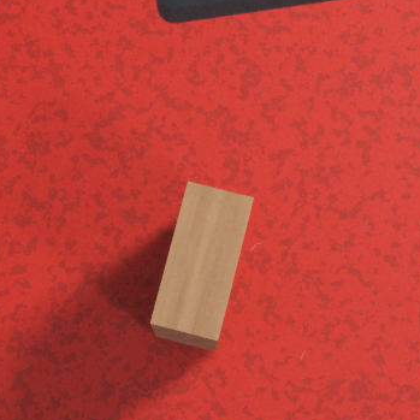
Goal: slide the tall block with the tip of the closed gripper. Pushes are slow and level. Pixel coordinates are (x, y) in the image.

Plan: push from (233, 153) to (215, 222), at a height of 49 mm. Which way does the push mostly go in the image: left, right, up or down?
down

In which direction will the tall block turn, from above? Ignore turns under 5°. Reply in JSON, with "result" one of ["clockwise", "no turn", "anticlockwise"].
{"result": "no turn"}
